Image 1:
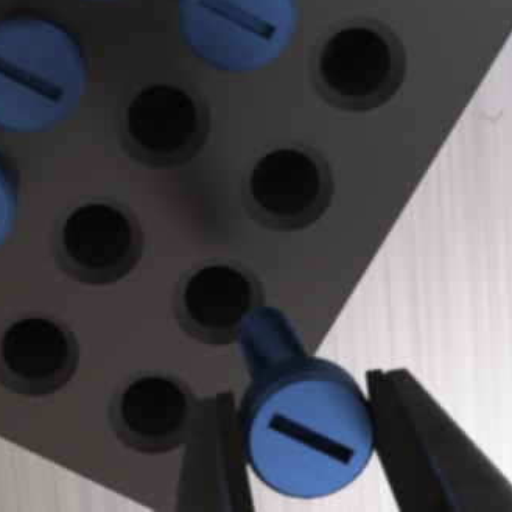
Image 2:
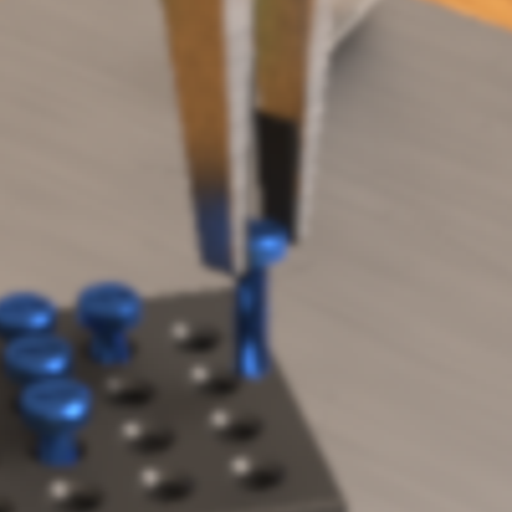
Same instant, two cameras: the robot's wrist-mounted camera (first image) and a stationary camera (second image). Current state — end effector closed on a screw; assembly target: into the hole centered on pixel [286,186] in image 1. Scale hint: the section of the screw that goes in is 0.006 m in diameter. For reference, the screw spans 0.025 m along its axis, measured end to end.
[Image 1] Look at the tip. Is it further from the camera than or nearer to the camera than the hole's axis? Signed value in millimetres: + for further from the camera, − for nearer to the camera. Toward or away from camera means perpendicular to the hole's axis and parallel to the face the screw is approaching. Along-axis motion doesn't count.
11.6
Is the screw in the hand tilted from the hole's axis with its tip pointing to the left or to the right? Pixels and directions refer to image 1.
left
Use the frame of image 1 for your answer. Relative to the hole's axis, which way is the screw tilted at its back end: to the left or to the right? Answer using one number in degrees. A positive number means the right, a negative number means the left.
5
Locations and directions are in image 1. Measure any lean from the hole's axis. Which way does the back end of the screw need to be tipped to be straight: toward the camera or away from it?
The back end needs to be tipped away from the camera.
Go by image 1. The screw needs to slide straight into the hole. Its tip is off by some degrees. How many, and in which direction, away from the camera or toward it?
3 degrees, away from the camera.
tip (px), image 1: (264,332)
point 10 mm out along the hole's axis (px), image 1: (296,217)
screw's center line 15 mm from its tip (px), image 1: (289,390)
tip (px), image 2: (250,370)
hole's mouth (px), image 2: (213,381)
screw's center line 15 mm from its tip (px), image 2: (251,287)
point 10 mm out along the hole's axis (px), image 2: (213,330)
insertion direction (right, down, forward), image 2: [0.01, 0.91, 0.40]
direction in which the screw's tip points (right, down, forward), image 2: [0.00, 0.95, 0.31]
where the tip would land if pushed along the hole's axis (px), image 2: (251,416)
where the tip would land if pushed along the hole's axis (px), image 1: (257,297)
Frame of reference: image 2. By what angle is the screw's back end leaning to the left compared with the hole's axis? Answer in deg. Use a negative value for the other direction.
-1
